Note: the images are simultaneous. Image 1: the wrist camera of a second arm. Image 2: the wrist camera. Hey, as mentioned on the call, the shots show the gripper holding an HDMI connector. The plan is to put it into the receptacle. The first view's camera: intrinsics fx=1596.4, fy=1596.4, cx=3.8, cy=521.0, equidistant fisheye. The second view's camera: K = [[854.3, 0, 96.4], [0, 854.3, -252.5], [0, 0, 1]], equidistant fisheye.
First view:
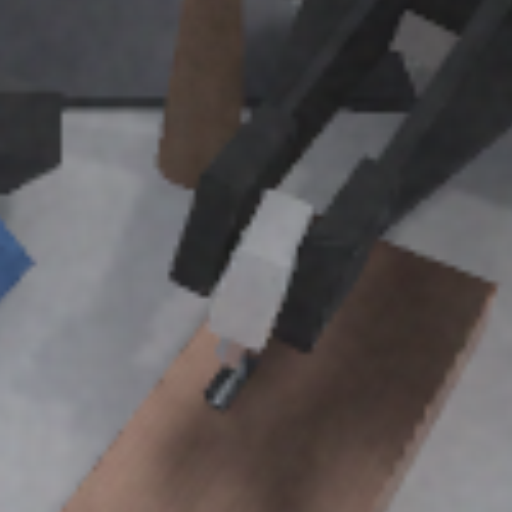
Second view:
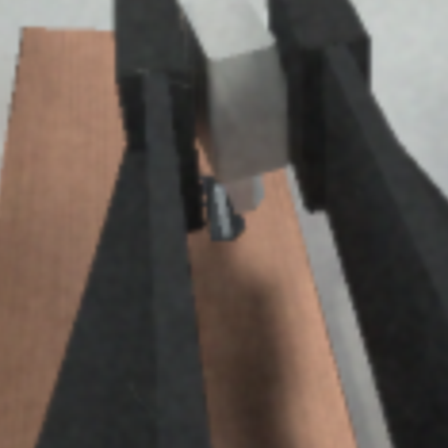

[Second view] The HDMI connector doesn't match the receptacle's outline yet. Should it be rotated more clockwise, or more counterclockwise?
It should be rotated more clockwise.
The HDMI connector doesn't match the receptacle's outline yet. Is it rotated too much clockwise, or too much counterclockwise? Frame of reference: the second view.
It's rotated too much counterclockwise.
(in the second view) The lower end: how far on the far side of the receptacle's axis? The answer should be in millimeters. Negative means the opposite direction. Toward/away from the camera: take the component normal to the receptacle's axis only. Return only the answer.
-2.3
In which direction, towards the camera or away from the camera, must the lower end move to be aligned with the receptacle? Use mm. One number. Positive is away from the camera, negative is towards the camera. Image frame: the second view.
2.3
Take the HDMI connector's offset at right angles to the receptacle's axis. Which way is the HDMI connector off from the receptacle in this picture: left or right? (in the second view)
right
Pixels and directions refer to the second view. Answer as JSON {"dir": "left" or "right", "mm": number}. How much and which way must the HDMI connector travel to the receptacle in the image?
{"dir": "left", "mm": 1.5}
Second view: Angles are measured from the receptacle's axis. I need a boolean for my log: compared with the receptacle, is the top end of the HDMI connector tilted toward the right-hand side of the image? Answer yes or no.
no
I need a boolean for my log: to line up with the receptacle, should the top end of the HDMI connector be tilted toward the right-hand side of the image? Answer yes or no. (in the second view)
yes
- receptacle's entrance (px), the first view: (229, 380)
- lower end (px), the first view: (235, 338)
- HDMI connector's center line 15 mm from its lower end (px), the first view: (257, 280)
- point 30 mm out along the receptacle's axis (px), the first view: (246, 250)
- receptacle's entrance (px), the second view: (223, 206)
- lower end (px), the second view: (238, 181)
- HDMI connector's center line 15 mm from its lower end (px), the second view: (231, 100)
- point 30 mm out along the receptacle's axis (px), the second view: (248, 43)
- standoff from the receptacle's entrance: 7.6 mm
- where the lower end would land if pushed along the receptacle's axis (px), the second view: (231, 217)
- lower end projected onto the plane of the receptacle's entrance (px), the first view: (231, 369)
